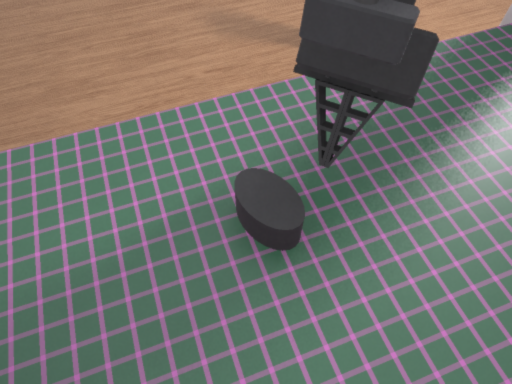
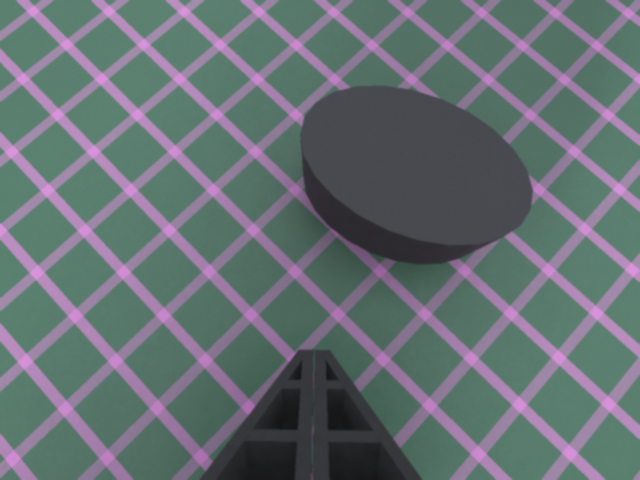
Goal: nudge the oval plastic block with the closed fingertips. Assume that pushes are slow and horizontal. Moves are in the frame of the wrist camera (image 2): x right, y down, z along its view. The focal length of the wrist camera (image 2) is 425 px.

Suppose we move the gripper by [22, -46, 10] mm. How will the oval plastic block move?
It slides along with almost no turn.

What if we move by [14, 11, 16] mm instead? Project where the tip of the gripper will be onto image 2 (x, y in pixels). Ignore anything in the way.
[360, 396]
